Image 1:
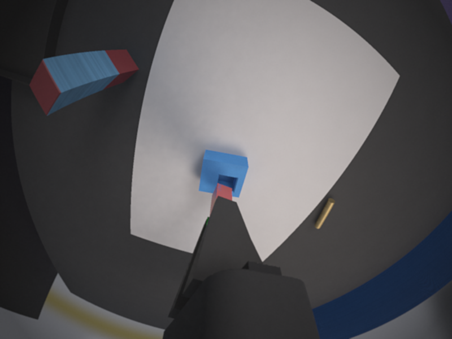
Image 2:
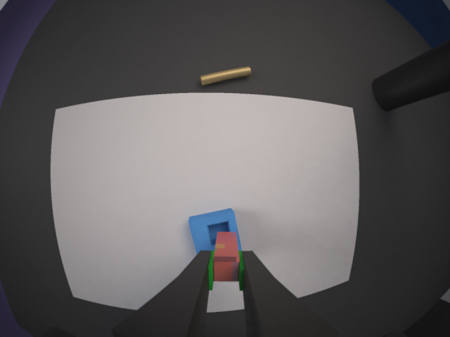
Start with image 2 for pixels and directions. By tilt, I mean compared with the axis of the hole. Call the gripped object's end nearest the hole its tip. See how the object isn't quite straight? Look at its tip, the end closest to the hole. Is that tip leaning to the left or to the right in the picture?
Right

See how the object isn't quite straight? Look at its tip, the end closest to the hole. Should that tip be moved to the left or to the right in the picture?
Left

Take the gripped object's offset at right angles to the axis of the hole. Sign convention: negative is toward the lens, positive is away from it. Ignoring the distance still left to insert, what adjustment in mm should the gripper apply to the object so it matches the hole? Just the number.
-4.0

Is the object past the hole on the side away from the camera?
Yes

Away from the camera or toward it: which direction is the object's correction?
Toward the camera.

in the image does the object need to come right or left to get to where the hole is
left

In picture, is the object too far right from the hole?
Yes

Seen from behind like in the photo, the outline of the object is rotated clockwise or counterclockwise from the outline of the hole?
clockwise
